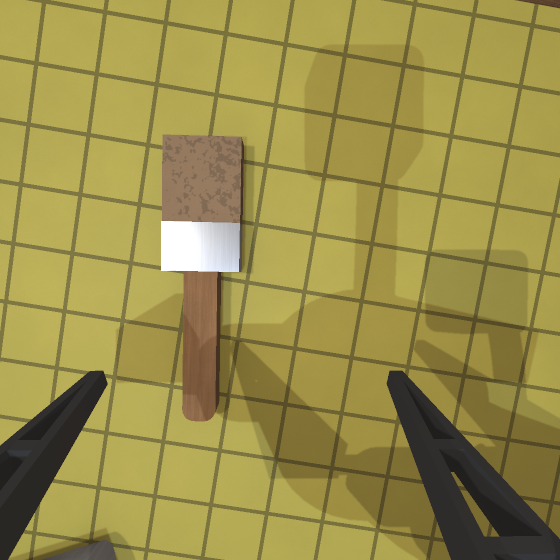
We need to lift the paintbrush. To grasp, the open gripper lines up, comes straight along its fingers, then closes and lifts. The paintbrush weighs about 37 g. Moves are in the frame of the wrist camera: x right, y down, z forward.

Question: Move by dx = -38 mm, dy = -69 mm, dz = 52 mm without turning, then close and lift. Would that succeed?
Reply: No
